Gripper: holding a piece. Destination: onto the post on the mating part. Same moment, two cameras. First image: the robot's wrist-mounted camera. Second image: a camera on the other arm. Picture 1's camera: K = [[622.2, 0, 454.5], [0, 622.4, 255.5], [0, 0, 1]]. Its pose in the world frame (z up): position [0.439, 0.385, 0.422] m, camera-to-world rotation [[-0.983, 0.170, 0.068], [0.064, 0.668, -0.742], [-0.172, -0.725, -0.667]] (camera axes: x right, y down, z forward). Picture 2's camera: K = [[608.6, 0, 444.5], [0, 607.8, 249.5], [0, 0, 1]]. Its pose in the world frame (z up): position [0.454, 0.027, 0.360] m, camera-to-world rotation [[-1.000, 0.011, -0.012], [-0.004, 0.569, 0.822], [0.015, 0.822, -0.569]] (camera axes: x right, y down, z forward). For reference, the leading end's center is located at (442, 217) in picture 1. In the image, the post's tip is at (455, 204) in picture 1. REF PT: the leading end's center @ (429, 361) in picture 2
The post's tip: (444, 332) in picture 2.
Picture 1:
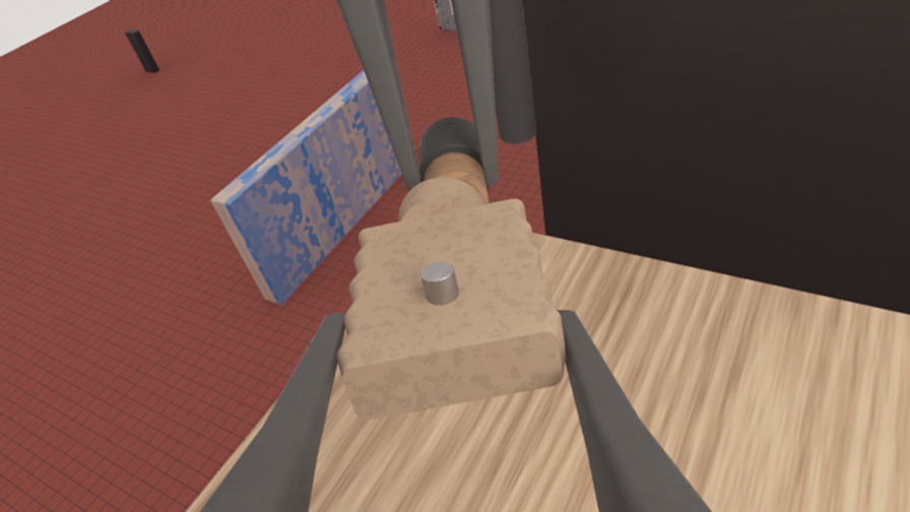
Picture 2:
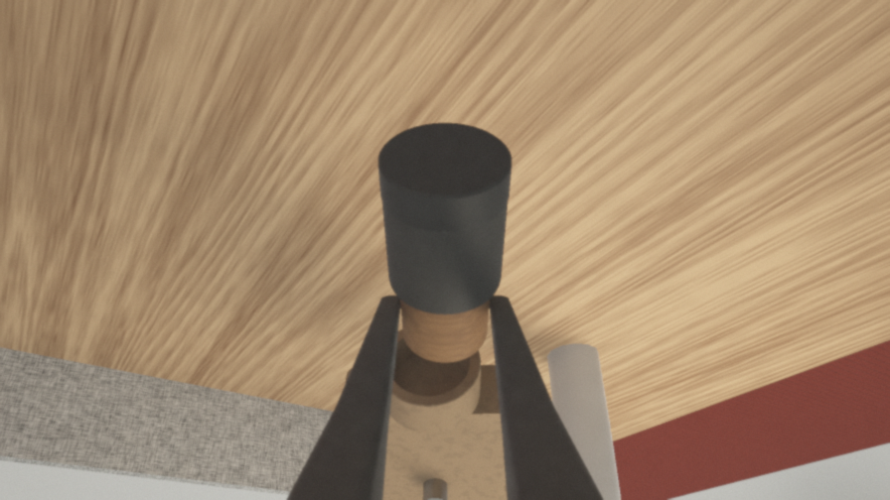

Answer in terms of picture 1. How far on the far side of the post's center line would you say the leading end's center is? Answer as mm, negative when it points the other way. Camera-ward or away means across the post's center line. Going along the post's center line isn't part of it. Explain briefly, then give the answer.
Picture 1: leading end at (442, 217), post at (455, 204)
Picture 2: leading end at (429, 361), post at (444, 332)
Let g be the gap along the axis, d the offset away from picture 1's camera, and s the offset to the right in picture 1
s ≈ -5.1 mm
In picture 1 it looks 4.7 mm out along the axis: 0.41 g + 0.91 d + 0.02 s = 4.7
In picture 2 it looks 8.9 mm out along the axis: 0.64 g - 0.76 d - 0.13 s = 8.9
Solving: g = 12.5 mm, d = -0.3 mm
=> -0.3
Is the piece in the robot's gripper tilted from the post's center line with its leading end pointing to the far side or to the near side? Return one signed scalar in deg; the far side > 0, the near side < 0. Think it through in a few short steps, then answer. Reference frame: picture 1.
Leading end at (442, 217)
50 mm back along its center line: (448, 292)
If it were straight, that would be at (444, 290)
The difference has a component of 2.2 px to the far side
At about 2.82 px/mm, that's 2.2 / 2.82 = 0.8 mm
Its tail end leans asin(0.8 / 50) = 1° that way, so its leading end points to the near side
=> -1
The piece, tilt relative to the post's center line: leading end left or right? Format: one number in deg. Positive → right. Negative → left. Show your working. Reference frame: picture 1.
Leading end at (442, 217)
50 mm back along its center line: (448, 292)
If it were straight, that would be at (444, 290)
The difference has a component of 3.8 px right
At about 3.34 px/mm, that's 3.8 / 3.34 = 1.1 mm
Its tail end leans asin(1.1 / 50) = 1° that way, so its leading end points left
=> -1
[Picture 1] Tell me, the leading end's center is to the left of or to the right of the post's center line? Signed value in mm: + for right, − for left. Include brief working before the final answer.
Leading end at (442, 217), post at (455, 204)
Gap along the axis ≈ 12.4 mm
Pushed straight on, it lands at (442, 204)
Its miss has a component of 13.1 px left
Scale that way ≈ 2.58 px/mm
Offset = 13.1 / 2.58 = 5.1 mm
=> -5.1
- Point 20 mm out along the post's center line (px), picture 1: (457, 227)
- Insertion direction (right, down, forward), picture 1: [-0.02, -0.49, 0.87]
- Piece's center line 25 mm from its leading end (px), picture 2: (432, 404)
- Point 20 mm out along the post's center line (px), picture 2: (444, 372)
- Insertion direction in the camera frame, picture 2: [0.00, -0.74, -0.67]
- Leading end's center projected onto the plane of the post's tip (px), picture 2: (428, 335)
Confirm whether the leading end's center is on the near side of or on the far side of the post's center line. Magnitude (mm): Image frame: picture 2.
1.1 mm to the near side
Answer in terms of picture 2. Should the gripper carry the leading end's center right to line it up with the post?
Yes
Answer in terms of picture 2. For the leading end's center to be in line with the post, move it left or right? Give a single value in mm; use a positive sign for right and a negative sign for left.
5.0
